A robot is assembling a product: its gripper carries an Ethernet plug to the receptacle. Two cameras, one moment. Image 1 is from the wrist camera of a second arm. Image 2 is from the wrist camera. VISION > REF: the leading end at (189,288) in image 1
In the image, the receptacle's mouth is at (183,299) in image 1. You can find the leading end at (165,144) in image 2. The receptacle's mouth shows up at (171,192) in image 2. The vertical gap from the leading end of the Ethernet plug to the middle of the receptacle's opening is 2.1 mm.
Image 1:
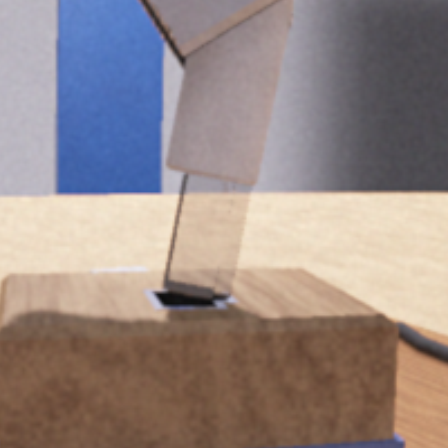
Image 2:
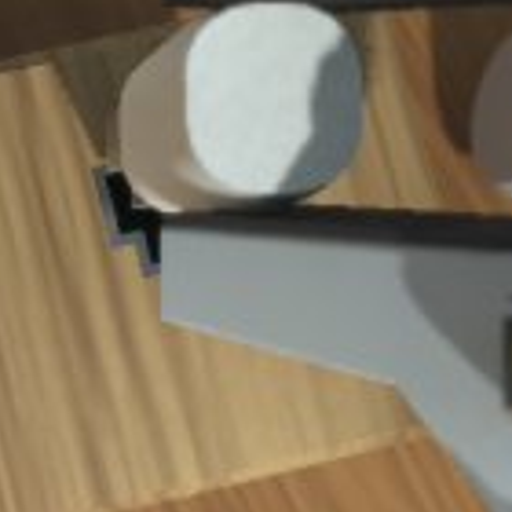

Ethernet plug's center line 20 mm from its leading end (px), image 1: (218,139)
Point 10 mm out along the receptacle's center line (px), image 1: (183,225)
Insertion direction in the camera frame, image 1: [-0.02, 0.98, 0.17]
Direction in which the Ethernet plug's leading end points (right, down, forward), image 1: [-0.20, 0.97, 0.12]
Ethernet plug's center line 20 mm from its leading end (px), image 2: (204,127)
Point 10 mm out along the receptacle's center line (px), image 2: (210,182)
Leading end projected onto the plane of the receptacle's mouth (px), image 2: (158,147)
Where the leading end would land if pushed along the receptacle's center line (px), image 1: (189,304)
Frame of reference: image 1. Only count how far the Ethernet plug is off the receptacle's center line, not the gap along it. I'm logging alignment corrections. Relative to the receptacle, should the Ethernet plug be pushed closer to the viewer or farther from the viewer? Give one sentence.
It should be pushed farther from the viewer.
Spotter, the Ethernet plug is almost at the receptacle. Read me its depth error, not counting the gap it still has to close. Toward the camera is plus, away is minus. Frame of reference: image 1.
+4.3 mm
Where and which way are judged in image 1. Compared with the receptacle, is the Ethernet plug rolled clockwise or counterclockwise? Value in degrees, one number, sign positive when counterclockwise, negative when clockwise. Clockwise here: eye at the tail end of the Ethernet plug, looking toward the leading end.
-12.6
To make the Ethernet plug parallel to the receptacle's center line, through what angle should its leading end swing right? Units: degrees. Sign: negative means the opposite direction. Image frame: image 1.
10.5
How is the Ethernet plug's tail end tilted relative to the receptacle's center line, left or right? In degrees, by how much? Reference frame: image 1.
10.5° right
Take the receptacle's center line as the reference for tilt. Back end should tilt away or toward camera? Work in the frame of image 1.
toward
